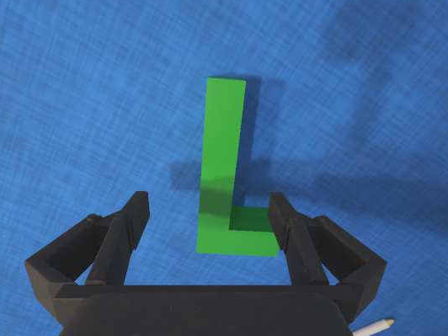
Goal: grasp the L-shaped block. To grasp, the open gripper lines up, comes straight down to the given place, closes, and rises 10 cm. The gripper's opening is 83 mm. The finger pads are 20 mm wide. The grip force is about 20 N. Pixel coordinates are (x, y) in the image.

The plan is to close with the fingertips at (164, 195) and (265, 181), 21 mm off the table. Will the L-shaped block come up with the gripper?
Yes
